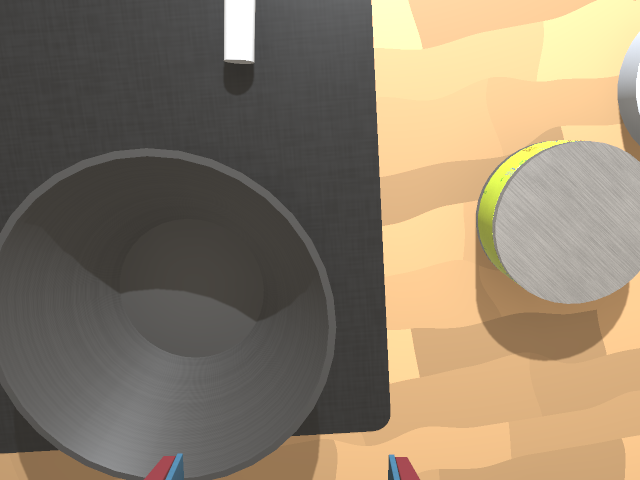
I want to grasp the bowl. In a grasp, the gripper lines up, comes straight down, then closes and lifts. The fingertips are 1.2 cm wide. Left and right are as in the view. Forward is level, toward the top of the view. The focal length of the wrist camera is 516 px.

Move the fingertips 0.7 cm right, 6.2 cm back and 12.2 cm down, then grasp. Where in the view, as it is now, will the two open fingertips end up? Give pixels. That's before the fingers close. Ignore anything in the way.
(263, 431) and (369, 431)

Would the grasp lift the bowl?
No.

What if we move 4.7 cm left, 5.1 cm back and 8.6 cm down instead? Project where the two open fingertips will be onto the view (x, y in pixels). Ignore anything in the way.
(138, 452) and (261, 452)
